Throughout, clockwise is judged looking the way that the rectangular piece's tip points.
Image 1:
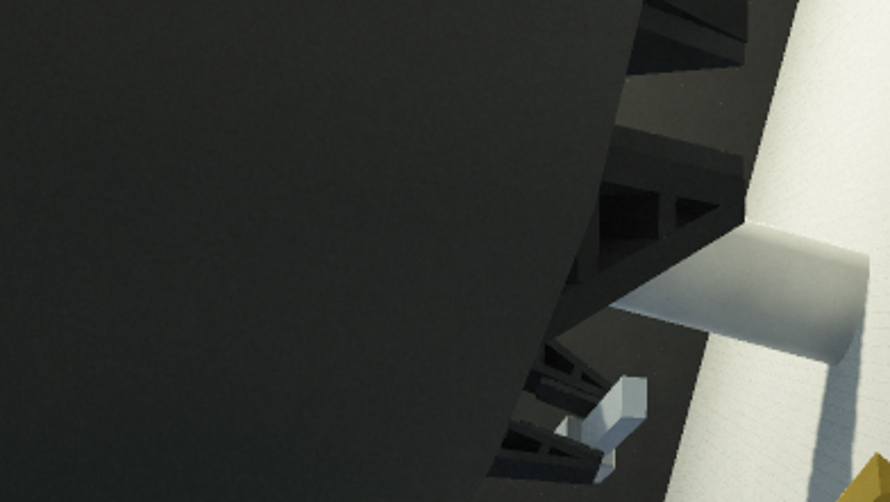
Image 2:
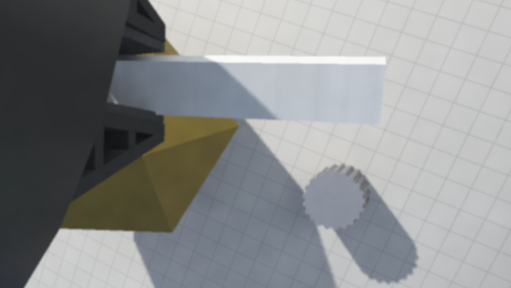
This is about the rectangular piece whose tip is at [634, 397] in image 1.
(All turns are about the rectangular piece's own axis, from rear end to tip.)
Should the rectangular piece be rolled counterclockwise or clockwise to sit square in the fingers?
Counterclockwise
